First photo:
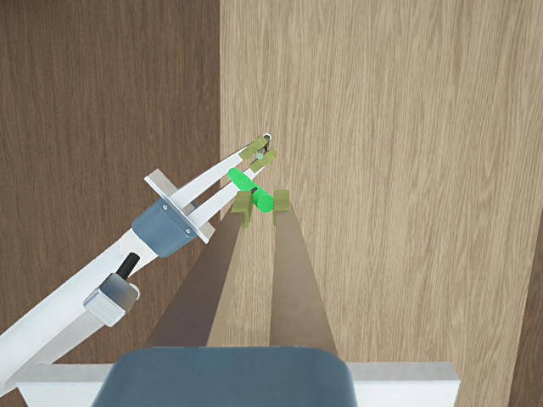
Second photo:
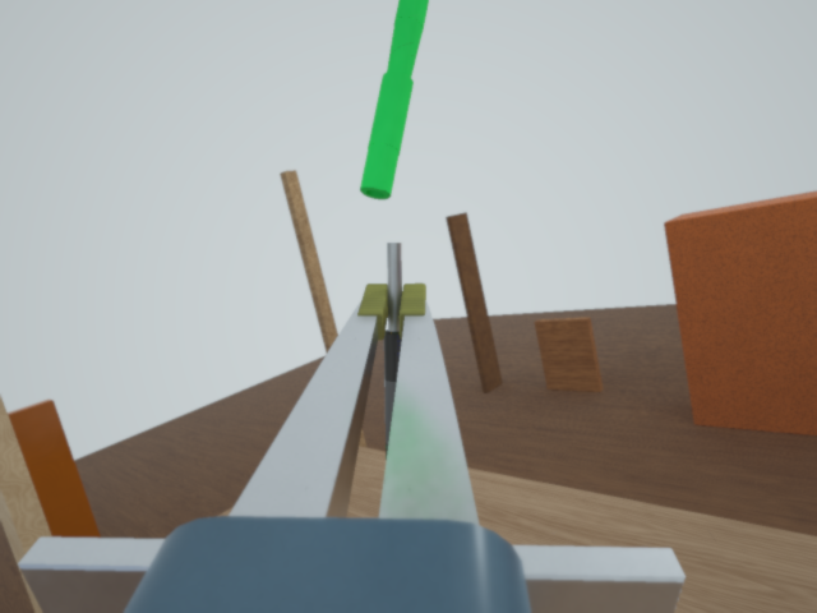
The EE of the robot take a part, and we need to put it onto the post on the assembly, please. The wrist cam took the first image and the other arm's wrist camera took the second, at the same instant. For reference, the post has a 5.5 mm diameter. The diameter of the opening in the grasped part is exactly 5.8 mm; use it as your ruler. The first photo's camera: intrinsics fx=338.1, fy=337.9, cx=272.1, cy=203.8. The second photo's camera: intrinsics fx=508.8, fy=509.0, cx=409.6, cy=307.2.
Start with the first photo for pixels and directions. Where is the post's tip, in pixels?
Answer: (259, 156)
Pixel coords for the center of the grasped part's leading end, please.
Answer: (233, 173)
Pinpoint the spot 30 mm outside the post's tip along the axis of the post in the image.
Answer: (257, 163)
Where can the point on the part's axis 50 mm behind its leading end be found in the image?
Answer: (248, 187)
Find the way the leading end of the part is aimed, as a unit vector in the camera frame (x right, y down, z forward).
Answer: [-0.30, -0.26, 0.92]
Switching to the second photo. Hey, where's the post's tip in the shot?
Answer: (394, 242)
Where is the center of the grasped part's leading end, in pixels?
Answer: (375, 193)
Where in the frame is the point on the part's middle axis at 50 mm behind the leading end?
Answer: (403, 53)
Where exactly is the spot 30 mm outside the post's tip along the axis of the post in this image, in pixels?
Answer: (392, 158)
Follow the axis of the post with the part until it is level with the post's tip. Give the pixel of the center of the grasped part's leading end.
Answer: (376, 243)
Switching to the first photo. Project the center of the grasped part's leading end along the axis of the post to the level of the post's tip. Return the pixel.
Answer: (236, 169)
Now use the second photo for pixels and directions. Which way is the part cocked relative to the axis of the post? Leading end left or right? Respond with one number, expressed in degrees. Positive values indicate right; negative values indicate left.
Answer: -12
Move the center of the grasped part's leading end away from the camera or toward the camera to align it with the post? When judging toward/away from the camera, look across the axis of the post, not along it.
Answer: away
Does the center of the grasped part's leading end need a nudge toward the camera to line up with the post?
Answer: no
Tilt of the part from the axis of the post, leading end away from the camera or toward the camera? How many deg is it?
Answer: toward, 16°
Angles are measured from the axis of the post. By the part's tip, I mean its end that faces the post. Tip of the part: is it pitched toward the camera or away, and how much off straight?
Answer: Toward, 16°
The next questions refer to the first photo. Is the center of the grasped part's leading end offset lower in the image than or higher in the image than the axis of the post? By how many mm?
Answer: lower, 11 mm
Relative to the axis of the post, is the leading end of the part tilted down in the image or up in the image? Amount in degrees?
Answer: down, 3°
